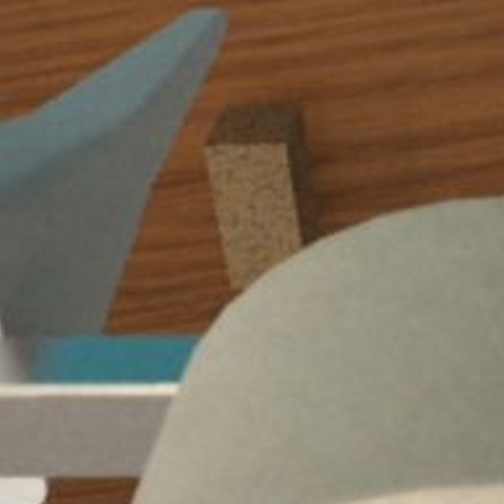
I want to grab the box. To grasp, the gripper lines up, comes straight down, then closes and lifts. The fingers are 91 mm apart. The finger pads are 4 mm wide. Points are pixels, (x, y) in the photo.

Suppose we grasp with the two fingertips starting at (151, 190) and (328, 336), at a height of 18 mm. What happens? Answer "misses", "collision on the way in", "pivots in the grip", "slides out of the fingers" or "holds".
slides out of the fingers
